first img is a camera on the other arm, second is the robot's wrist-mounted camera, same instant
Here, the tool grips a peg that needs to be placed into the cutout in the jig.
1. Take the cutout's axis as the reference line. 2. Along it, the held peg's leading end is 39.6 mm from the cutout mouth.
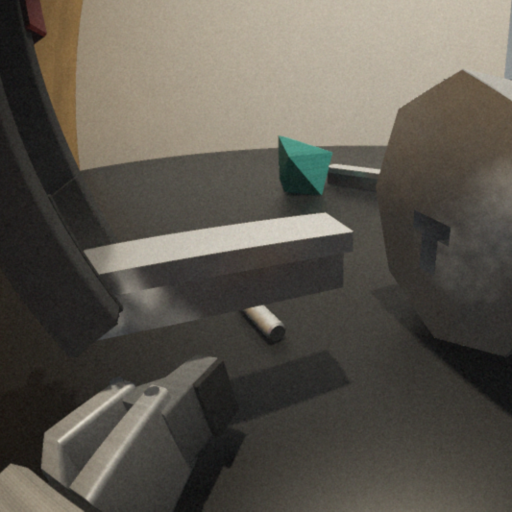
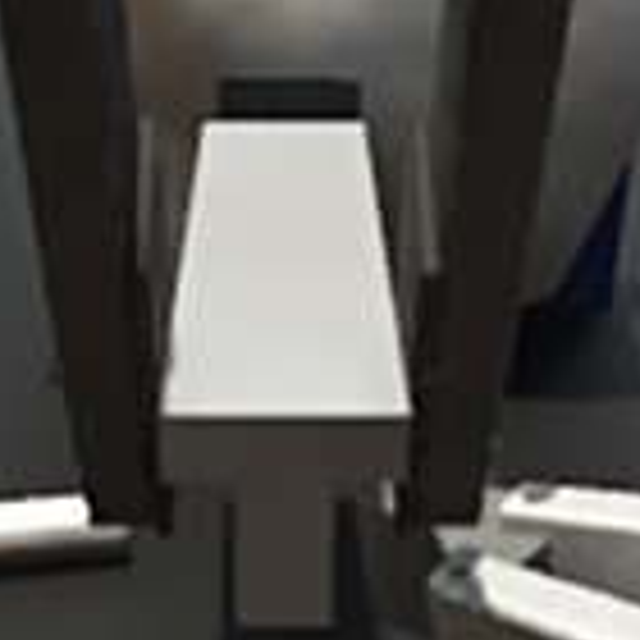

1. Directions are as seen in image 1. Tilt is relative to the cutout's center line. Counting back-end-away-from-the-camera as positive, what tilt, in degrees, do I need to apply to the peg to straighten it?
2 degrees
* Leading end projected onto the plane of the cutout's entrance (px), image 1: [429, 235]
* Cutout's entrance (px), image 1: [428, 245]
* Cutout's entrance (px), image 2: [288, 151]
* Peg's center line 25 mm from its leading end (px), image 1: [267, 265]
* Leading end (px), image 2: [283, 202]

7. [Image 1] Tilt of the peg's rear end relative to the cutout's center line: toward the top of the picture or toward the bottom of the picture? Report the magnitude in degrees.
1° up

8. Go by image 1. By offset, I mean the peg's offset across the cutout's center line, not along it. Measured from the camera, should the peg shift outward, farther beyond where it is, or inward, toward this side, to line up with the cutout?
Outward

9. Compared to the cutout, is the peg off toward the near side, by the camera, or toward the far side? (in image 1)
Toward the near side, 2 mm.

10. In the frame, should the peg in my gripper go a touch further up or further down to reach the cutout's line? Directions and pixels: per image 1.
down

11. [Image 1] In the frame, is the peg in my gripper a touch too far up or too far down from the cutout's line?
up
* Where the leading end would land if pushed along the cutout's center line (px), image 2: [288, 123]
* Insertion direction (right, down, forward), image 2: [0.02, -0.60, 0.80]
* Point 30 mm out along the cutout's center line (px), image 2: [285, 211]
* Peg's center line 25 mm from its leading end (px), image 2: [283, 259]
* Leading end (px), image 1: [337, 252]
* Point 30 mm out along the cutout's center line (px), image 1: [362, 259]

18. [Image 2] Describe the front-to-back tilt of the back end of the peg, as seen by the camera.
Leaning toward the camera

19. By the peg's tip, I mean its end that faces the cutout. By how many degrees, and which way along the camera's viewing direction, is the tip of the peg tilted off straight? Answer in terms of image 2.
2° away from the camera
